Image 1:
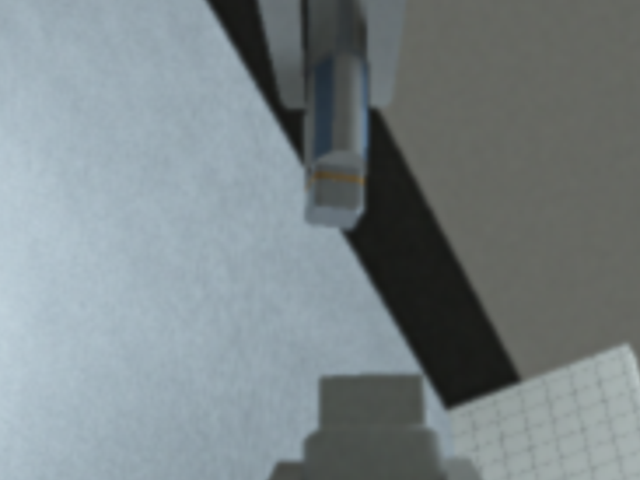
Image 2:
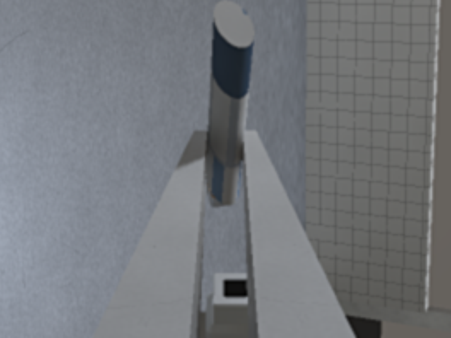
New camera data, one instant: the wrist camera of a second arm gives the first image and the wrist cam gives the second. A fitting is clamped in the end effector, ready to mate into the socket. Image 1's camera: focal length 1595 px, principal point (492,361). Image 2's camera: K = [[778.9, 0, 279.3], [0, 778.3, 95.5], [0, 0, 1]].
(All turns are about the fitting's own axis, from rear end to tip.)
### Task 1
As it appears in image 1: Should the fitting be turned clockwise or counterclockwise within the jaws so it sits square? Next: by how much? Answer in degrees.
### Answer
15 deg counterclockwise

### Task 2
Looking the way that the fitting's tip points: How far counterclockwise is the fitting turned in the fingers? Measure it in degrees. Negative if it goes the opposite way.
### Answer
15

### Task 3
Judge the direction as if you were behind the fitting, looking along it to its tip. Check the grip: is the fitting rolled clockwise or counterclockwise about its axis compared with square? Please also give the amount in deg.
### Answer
15 deg counterclockwise

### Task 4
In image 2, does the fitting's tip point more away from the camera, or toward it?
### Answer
away

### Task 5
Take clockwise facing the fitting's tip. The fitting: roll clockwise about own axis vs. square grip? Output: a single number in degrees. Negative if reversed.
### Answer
15
